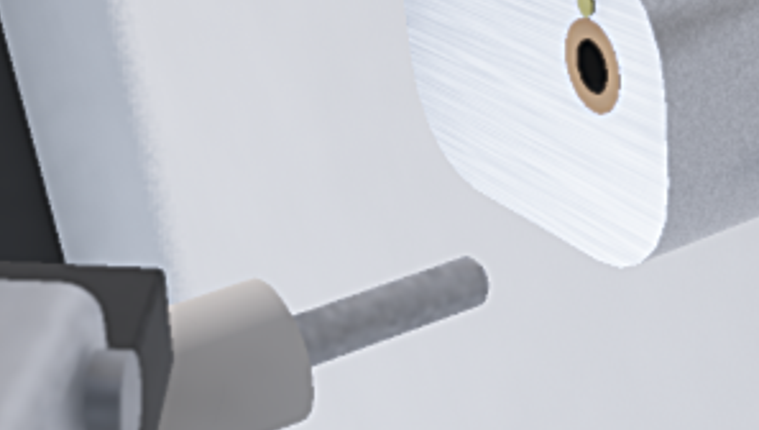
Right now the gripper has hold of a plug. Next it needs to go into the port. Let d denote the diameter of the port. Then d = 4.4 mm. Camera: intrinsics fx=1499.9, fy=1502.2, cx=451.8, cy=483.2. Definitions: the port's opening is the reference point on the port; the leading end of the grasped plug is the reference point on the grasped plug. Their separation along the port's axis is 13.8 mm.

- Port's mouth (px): (592, 66)
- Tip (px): (478, 278)
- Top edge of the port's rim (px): (583, 39)
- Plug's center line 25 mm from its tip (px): (188, 381)
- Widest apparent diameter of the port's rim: 58 px
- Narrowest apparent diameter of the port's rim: 30 px
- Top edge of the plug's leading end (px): (473, 261)
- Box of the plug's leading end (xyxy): [468, 261, 489, 295]
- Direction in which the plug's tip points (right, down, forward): [0.83, -0.35, 0.44]
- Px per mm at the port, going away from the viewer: 6.8
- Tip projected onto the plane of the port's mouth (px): (623, 224)
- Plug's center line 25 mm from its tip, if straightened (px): (183, 390)
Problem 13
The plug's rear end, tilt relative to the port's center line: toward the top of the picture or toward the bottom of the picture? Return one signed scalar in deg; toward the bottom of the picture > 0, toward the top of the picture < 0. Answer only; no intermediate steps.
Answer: -1
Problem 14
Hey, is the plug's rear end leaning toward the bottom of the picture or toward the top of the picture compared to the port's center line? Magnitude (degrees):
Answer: Up, 1°
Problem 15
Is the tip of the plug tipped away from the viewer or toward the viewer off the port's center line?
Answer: Away
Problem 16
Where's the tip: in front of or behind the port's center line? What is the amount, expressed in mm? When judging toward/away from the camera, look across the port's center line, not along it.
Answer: Behind, 3 mm
